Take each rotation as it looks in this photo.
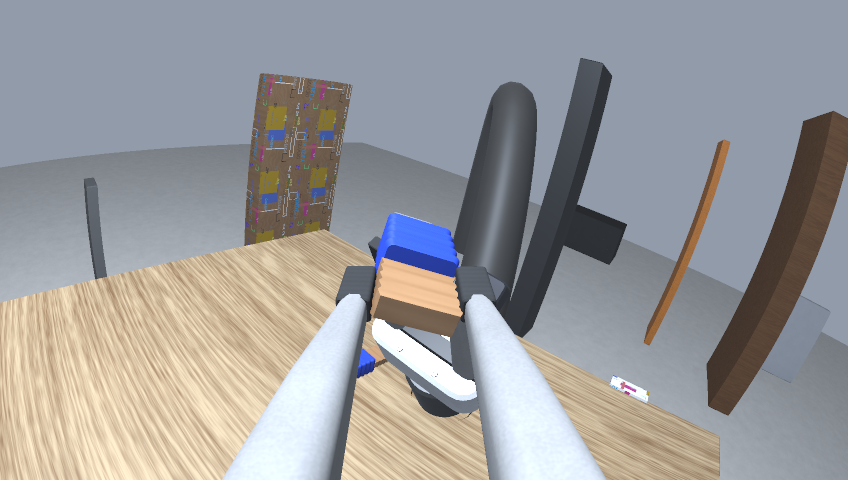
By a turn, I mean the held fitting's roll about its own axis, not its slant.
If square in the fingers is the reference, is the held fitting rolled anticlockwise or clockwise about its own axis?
Clockwise

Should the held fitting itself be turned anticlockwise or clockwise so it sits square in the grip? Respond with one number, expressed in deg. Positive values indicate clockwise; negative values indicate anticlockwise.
-18
